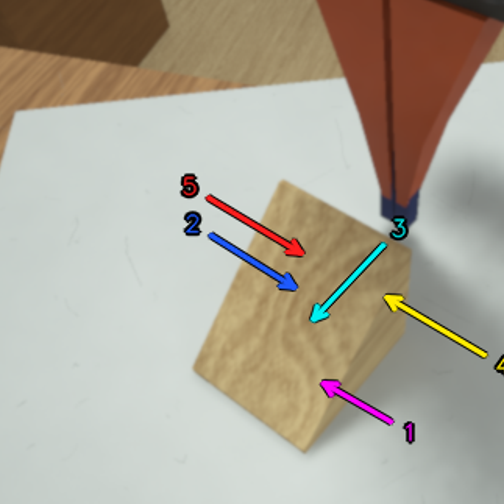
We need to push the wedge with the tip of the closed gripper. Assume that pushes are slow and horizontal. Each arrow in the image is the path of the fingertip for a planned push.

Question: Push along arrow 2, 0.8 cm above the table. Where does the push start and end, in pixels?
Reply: From [211, 235] to [294, 287]

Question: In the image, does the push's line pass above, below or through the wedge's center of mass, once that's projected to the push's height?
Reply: Above it

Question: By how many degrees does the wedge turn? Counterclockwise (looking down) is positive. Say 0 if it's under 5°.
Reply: -10
